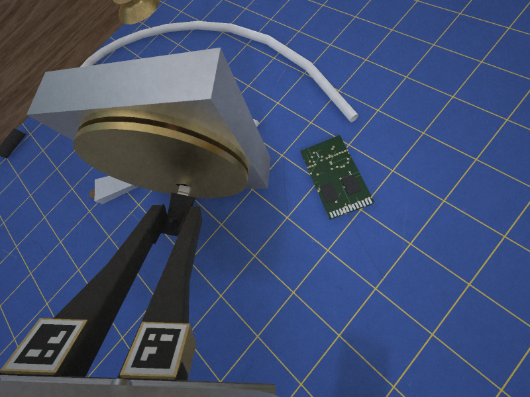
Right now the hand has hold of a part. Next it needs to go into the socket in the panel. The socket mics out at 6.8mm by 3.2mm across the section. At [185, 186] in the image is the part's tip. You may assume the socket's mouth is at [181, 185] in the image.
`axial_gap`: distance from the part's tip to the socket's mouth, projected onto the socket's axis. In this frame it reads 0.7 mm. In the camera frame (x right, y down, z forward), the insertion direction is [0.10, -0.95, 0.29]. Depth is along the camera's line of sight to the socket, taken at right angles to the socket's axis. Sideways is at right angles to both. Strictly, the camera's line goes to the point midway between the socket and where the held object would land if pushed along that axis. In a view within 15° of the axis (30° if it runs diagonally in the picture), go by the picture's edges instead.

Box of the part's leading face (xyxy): [179, 184, 191, 187]
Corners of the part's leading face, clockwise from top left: [179, 184], [190, 186], [191, 187], [181, 185]
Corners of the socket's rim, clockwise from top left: [175, 184], [185, 184], [188, 185], [178, 185]
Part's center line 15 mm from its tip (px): [179, 210]
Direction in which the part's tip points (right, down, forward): [0.20, -0.97, 0.16]
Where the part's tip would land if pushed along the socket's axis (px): [186, 185]
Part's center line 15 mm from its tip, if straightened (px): [180, 210]
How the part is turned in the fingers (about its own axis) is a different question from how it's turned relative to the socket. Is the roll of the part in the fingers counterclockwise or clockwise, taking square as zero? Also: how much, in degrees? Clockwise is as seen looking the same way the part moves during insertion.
Unclear from this view: somewhere between 12° clockwise and 30° counterclockwise. I'd look again from closer, or from another side.
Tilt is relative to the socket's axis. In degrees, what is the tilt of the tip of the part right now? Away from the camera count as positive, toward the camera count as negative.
-9°
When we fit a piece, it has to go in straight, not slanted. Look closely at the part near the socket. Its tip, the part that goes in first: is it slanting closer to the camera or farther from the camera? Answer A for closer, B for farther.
A
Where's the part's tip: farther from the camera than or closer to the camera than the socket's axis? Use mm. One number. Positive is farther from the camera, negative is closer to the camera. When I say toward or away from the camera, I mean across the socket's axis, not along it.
-1.0
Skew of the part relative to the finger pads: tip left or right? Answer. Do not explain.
Right
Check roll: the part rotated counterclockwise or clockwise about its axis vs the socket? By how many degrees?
Can't tell exactly from this view: probably between 22° clockwise and 20° counterclockwise. A closer look or another angle would help.
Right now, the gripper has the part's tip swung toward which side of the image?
Right
